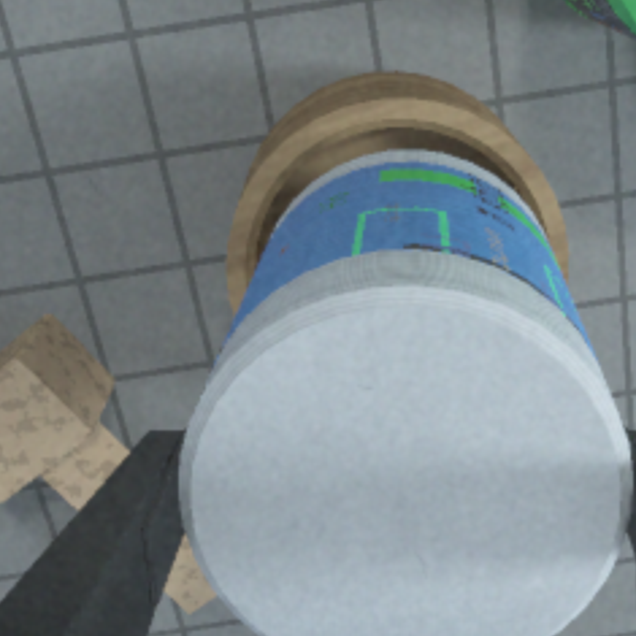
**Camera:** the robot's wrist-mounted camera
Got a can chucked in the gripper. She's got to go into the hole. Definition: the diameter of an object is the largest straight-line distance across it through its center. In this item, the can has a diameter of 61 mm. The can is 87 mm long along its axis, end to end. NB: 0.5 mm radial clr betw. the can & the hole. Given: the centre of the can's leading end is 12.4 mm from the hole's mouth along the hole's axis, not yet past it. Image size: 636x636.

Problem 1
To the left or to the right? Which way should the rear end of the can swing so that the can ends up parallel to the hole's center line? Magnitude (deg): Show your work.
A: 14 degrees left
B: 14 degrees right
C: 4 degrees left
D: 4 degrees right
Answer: Leading end at [408, 298]
50 mm back along its center line: [407, 397]
If it were straight, that would be at [427, 398]
The difference has a component of 20.0 px to the left
At about 6.11 px/mm, that's 20.0 / 6.11 = 3.3 mm
Its rear end leans asin(3.3 / 50) = 4° that way, so its leading end points to the right
=> D
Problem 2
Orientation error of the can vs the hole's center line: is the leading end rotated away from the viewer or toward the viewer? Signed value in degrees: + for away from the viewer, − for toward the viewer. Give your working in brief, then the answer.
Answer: Leading end at [408, 298]
50 mm back along its center line: [407, 397]
If it were straight, that would be at [427, 398]
The difference has a component of 4.2 px toward the viewer
At about 5.55 px/mm, that's 4.2 / 5.55 = 0.8 mm
Its rear end leans asin(0.8 / 50) = 1° that way, so its leading end points away from the viewer
=> 1
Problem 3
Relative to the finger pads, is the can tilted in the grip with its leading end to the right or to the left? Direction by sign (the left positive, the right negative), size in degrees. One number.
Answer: 0
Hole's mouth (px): [399, 275]
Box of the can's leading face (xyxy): [270, 158, 545, 422]
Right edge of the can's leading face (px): [545, 275]
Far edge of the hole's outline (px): [423, 403]
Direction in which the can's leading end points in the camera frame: [0.00, -0.44, 0.90]
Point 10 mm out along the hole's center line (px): [401, 290]
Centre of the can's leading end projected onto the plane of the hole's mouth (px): [404, 279]
